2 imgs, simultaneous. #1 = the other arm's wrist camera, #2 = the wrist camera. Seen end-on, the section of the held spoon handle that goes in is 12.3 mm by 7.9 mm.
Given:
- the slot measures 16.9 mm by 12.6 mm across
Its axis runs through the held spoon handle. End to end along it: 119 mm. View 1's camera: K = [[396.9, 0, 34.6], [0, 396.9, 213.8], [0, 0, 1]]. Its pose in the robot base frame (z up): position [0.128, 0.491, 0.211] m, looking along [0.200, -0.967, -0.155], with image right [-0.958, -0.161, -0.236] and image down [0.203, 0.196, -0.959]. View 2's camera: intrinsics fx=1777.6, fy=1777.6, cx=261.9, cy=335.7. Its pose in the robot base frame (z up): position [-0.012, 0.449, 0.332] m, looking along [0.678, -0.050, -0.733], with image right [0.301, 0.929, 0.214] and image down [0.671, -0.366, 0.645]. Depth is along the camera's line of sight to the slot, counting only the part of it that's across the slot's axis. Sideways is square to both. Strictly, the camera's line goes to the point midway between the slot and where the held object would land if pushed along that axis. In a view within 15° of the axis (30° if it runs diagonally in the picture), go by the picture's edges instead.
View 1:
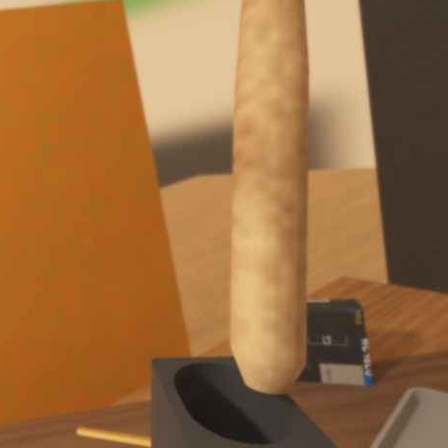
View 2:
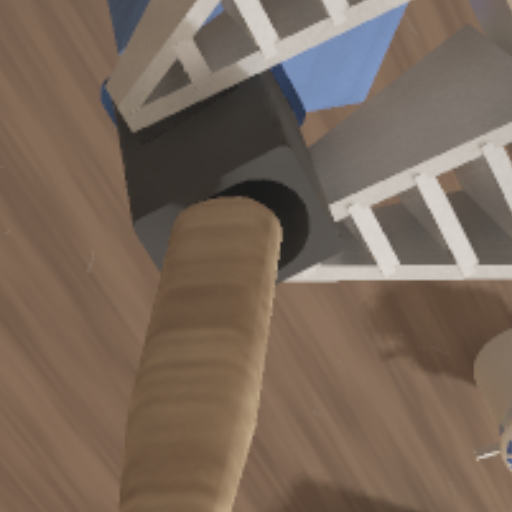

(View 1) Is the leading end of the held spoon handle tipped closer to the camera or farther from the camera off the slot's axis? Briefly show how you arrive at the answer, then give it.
If it were straight, the held spoon handle would be seen about 60° from end-on
It's seen about 72° from end-on
Its rear end leans 72 - 60 = 12° farther from the camera, so its leading end points closer to the camera
Answer: Closer
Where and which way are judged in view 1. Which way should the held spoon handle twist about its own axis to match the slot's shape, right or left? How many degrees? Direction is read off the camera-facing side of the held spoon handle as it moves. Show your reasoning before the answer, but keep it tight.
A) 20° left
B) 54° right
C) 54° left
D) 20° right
Across its leading end, its midline runs from [243, 379] to [285, 386]
Matched to the slot, that would run from [245, 381] to [283, 383]
So it's rolled about 20° left
Answer: D
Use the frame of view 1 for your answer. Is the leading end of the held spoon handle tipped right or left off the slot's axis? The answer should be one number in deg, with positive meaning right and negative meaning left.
2
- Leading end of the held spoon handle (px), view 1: [264, 382]
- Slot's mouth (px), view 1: [228, 397]
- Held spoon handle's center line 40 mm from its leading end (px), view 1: [269, 78]
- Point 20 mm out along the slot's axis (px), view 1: [234, 251]
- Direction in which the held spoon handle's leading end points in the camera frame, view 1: [-0.03, 1.00, -0.03]
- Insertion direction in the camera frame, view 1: [0.05, 0.98, 0.17]
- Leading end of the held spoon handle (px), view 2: [230, 215]
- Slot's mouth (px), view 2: [239, 236]
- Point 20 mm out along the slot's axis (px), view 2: [263, 324]
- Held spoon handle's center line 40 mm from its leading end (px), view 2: [190, 421]
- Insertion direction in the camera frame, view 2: [-0.14, -0.51, 0.85]
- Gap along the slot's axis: 2.4 mm
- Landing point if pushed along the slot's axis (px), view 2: [227, 206]
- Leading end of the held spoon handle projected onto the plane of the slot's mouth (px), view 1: [263, 399]
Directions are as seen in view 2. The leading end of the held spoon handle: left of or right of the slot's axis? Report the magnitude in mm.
Left, 0.4 mm
